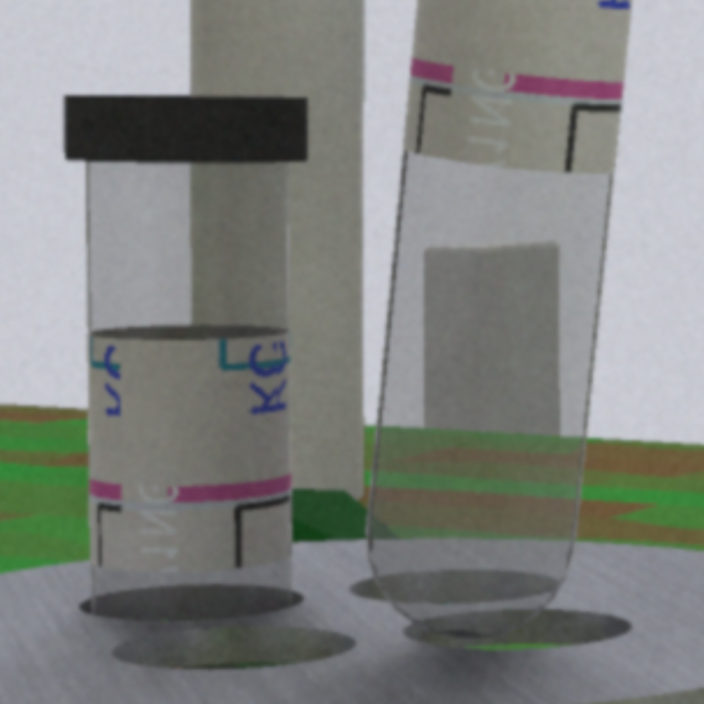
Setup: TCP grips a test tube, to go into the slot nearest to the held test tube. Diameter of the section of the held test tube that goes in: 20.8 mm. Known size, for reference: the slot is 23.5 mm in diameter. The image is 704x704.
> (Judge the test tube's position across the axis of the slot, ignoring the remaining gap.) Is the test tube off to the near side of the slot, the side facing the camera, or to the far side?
near

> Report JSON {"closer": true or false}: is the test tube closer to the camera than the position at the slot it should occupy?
{"closer": true}

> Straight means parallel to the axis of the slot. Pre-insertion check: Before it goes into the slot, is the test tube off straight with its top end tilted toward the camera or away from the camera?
Its top end is tilted 3° toward the camera.

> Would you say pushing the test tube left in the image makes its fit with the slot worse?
Yes

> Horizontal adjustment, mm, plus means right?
5.7 mm

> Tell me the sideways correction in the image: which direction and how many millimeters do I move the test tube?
Right, 5.7 mm

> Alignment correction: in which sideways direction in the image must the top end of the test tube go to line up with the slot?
Left

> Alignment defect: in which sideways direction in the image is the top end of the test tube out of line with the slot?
Right

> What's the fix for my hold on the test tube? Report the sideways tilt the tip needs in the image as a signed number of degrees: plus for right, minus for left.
6°
